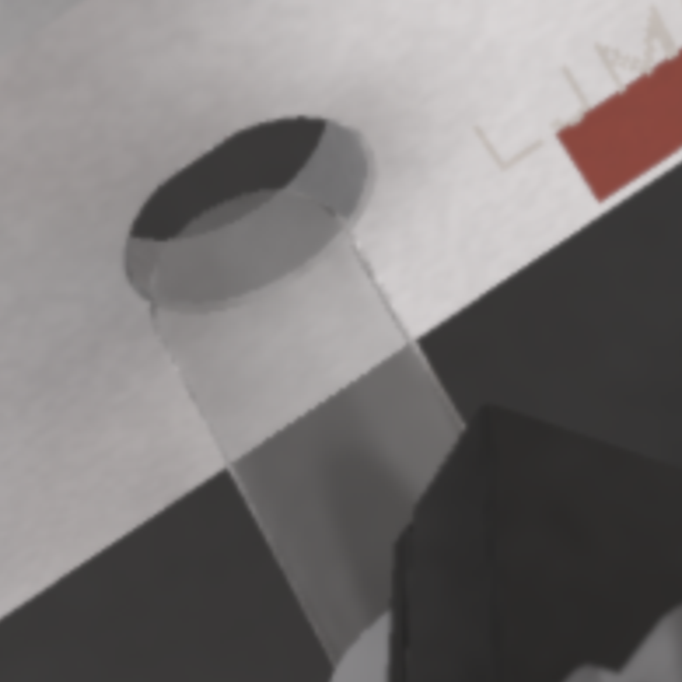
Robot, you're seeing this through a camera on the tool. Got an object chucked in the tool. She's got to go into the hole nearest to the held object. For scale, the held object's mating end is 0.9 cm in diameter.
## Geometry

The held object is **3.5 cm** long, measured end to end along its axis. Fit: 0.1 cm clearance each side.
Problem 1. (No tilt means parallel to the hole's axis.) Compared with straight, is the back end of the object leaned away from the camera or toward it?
Toward the camera

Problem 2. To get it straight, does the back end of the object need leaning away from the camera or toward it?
Away from the camera

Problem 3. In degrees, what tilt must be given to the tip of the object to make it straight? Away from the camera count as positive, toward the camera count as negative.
-2°

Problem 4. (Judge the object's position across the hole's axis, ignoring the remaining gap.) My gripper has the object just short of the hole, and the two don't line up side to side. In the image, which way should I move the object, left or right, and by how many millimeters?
Right, 1.3 mm

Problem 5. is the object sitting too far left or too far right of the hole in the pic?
too far left

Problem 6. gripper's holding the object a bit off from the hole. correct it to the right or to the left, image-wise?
to the right
